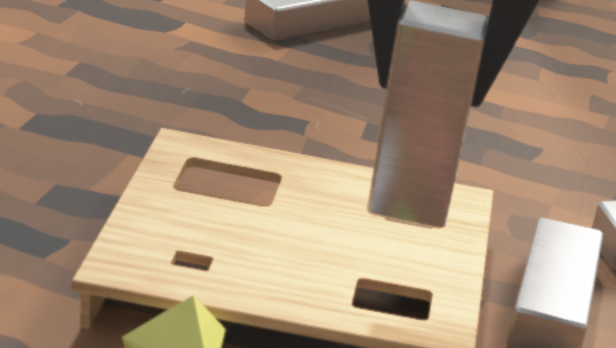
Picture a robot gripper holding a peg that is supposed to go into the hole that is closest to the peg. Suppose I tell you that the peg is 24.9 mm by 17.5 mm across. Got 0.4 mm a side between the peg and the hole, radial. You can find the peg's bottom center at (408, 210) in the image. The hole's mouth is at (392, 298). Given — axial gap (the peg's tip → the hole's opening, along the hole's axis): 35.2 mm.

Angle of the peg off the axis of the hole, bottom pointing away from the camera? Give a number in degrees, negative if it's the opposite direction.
-1

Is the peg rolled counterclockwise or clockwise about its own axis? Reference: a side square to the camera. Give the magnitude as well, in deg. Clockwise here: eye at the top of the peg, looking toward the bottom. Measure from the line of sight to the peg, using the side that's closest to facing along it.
Clockwise, 2°

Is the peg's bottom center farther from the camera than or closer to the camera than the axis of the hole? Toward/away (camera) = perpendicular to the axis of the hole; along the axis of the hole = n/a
Closer

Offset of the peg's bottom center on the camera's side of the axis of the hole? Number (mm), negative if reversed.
2
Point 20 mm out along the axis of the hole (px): (401, 247)
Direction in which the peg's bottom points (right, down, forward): [-0.16, 0.84, 0.52]
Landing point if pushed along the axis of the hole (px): (391, 302)
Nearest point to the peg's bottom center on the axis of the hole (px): (409, 206)
